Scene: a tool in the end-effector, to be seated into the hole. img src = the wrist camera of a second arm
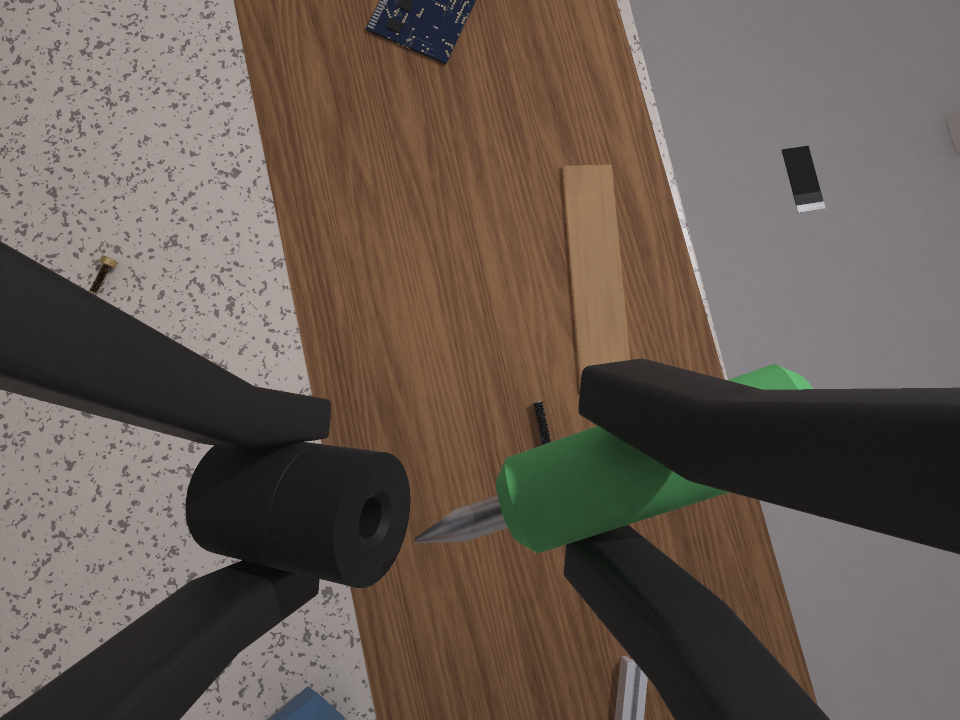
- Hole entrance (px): [375, 518]
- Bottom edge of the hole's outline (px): [371, 540]
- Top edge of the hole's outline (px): [380, 497]
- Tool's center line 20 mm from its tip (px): [558, 492]
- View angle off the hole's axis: 58 degrees
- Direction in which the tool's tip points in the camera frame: [-0.92, 0.35, 0.17]
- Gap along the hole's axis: 6.3 mm
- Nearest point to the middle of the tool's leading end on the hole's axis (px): [416, 526]
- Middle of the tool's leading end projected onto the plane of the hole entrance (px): [374, 532]
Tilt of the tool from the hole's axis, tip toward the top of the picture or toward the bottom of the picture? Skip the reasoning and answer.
Down
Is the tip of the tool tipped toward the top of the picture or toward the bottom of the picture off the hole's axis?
Down
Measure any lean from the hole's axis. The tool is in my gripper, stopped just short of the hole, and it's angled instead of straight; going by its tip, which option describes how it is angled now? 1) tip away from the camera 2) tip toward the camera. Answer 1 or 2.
2
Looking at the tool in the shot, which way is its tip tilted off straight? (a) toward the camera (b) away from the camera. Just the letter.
a
